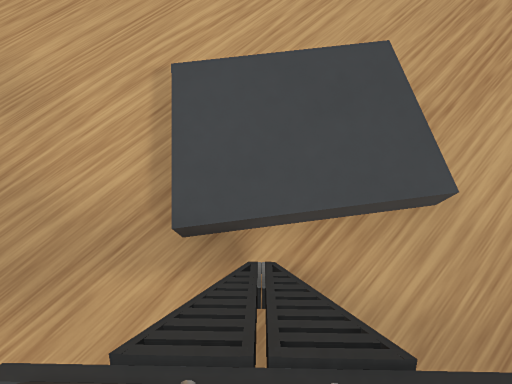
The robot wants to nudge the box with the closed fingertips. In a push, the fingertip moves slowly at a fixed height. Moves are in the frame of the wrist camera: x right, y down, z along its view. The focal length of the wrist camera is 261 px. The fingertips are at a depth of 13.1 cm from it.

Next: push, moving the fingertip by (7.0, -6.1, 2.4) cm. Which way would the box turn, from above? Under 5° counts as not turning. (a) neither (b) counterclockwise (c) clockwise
b

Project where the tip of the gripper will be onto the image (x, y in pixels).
(378, 156)
